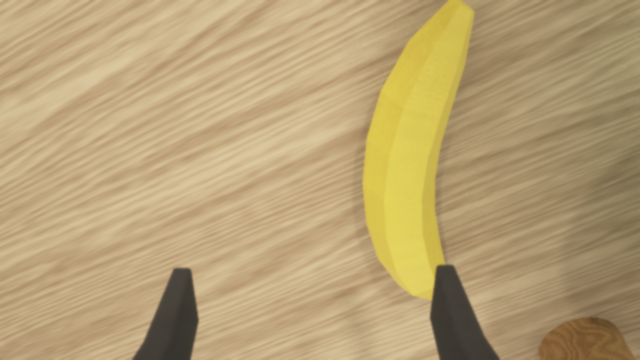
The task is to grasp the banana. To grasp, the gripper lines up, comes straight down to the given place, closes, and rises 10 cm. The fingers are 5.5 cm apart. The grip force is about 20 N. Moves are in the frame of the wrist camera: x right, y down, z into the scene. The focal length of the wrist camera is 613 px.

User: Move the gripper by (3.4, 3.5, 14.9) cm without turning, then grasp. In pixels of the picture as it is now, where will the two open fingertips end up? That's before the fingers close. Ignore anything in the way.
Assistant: (330, 311) and (445, 309)

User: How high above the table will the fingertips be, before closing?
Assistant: 0.6 cm

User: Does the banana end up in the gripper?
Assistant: No
